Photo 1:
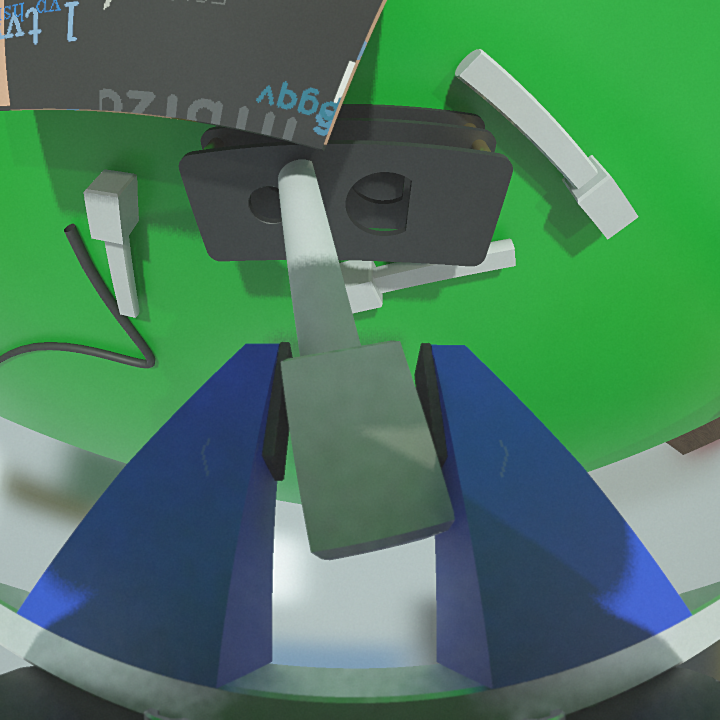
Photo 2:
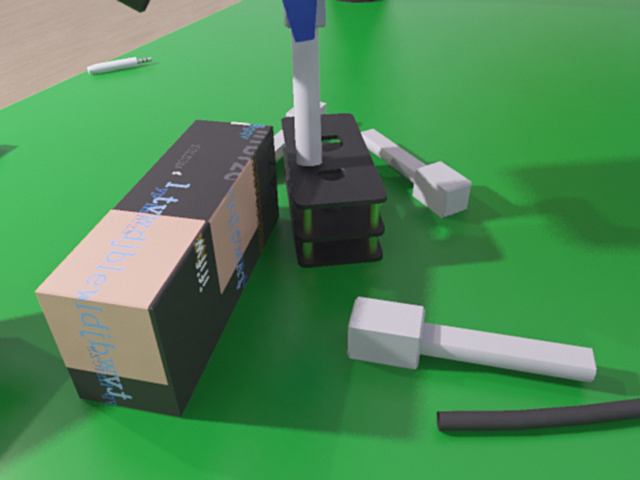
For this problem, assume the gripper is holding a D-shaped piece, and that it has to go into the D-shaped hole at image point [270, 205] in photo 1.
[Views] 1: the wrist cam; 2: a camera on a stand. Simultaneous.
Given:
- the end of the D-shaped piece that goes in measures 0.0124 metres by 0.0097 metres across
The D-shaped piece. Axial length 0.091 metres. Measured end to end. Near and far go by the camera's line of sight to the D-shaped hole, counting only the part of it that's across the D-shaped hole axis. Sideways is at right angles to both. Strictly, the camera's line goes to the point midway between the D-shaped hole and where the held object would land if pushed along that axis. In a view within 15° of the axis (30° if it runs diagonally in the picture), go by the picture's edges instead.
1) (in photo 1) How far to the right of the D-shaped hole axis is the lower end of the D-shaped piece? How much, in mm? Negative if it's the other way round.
6
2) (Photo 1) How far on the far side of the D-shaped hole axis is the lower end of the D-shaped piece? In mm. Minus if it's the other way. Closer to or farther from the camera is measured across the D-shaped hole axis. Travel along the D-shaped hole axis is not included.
-13
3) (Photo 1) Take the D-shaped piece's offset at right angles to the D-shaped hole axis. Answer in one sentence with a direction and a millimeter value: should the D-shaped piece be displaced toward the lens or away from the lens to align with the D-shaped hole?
It should be displaced 13 mm away from the lens.
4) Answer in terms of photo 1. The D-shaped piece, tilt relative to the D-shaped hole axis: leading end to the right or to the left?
Left
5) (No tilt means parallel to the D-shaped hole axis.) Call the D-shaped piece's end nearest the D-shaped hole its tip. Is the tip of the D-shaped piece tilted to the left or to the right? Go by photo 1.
The tip is tilted to the left.
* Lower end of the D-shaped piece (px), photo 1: (300, 178)
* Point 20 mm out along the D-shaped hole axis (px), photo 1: (255, 248)
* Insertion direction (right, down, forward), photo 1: [0.03, -0.84, 0.54]
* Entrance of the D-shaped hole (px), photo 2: (331, 173)
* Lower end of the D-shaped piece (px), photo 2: (309, 163)
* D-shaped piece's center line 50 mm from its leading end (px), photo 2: (305, 57)
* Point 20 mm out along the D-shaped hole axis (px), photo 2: (331, 135)
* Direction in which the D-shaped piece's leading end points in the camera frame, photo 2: [0.03, 0.92, 0.38]
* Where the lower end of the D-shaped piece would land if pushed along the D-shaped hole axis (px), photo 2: (309, 164)
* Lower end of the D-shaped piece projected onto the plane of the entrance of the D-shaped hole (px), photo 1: (300, 176)
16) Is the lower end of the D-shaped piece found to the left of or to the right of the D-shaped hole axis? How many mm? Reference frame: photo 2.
Left, 11 mm
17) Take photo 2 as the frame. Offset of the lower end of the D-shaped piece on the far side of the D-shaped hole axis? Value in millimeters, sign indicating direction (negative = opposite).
9
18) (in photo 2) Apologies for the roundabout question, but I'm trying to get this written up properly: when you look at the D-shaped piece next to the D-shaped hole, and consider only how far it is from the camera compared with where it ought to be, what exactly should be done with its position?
Move it closer to the camera
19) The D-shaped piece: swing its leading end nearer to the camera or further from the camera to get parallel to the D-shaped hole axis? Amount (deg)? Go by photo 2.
Further, 14°
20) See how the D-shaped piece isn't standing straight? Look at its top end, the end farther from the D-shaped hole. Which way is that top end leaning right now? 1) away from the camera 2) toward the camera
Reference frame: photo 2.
1
